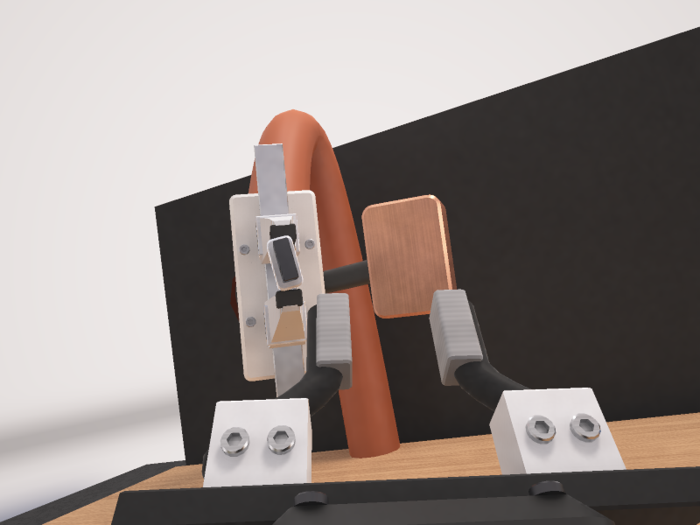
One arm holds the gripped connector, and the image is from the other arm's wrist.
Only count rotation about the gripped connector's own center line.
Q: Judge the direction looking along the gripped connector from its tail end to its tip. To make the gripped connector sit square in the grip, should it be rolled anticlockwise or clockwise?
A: anticlockwise
